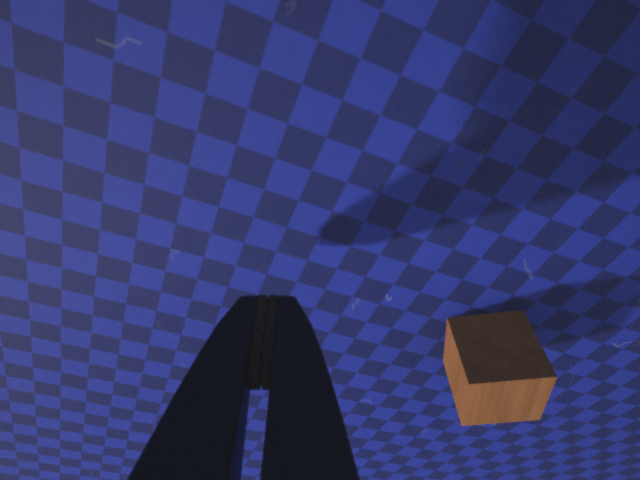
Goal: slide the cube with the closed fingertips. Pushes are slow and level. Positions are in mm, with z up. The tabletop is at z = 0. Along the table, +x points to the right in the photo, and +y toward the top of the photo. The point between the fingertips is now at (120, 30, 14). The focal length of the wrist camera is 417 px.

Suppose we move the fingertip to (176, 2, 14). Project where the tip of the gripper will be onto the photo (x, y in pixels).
(466, 363)

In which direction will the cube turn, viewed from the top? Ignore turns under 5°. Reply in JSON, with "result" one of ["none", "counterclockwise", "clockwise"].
{"result": "clockwise"}
